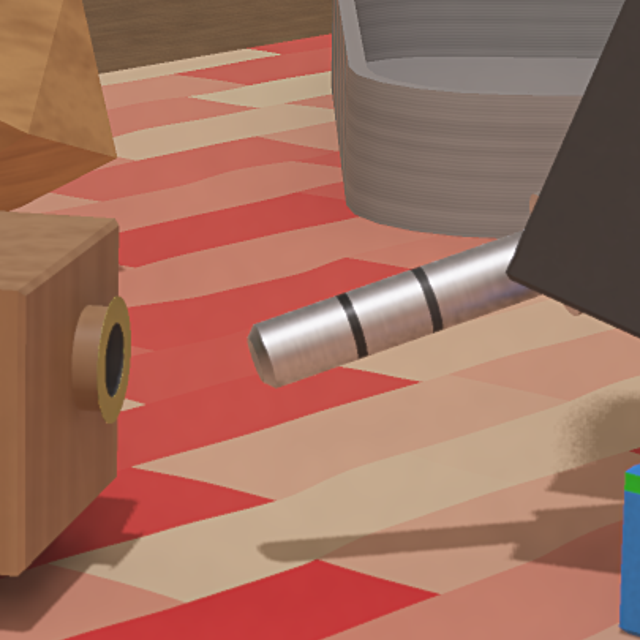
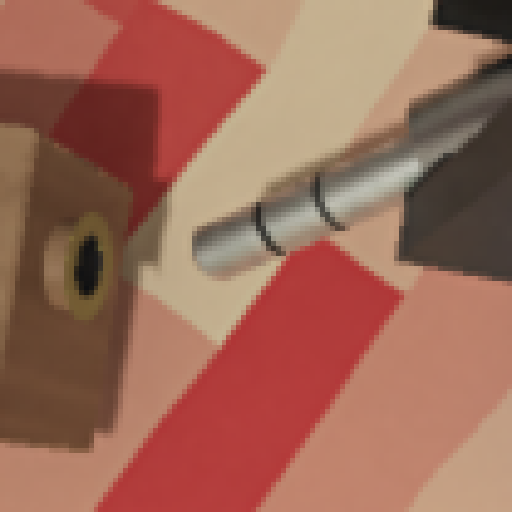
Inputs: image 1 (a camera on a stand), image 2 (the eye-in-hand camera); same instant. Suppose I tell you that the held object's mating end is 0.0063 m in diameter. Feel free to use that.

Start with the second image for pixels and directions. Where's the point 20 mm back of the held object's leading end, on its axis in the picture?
[357, 190]
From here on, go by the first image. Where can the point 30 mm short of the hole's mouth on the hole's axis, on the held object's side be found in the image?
[430, 383]
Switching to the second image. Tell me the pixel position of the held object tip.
[205, 257]
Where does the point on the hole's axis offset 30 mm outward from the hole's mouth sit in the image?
[354, 300]
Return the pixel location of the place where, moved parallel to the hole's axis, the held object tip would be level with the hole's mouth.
[91, 242]
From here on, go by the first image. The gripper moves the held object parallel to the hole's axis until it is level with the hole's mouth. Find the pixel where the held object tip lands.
[121, 350]
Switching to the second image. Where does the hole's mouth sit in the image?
[88, 266]
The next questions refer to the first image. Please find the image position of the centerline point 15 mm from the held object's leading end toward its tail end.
[405, 307]
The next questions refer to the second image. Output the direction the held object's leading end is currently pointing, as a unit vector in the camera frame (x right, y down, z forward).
[-0.88, 0.30, 0.36]
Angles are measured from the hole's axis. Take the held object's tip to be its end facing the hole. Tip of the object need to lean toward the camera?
Yes
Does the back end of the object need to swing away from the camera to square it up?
Yes
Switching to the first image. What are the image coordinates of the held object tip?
[255, 359]
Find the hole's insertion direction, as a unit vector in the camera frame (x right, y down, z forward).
[-0.96, -0.06, 0.27]
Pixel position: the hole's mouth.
[114, 360]
